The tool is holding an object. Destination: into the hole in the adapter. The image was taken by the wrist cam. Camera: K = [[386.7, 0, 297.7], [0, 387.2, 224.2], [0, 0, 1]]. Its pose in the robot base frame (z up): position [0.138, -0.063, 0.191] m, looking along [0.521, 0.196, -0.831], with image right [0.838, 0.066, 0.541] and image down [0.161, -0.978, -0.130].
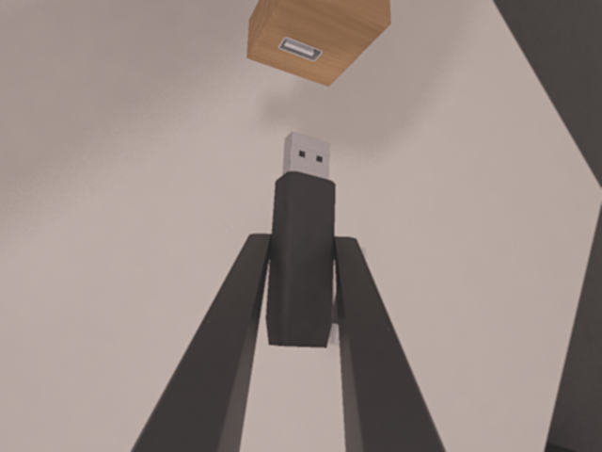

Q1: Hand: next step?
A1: Shift the object 2.5 mm left and 4.1 mm away from the camera. Then slide it straight in.
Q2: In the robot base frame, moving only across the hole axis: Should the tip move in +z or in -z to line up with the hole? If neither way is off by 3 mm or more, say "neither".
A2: -z
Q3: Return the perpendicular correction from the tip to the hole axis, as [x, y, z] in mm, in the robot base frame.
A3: [0.1, -0.4, -4.8]
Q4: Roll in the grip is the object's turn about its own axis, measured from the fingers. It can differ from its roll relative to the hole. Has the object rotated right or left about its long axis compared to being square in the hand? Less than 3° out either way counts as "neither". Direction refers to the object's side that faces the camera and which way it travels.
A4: right
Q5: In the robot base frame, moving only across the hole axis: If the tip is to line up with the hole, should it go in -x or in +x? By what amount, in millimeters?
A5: +x, 0.1 mm
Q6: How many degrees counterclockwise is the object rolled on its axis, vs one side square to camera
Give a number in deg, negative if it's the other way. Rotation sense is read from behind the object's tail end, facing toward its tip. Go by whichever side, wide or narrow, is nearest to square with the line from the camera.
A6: -28
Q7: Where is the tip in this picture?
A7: (307, 140)
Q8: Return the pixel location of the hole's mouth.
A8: (300, 49)
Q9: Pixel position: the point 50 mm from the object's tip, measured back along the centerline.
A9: (298, 329)
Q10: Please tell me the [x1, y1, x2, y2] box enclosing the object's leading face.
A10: [284, 130, 330, 149]
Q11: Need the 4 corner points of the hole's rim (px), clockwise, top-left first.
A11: (285, 37), (321, 51), (314, 60), (279, 47)
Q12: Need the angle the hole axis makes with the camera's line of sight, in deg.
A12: 50°
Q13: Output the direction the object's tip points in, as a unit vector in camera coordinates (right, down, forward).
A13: [0.05, -0.96, 0.27]
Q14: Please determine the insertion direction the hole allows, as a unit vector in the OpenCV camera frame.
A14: [0.02, -0.96, 0.27]
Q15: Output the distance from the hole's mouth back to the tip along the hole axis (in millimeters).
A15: 32.7 mm
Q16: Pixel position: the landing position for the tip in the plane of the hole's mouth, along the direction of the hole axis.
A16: (309, 40)
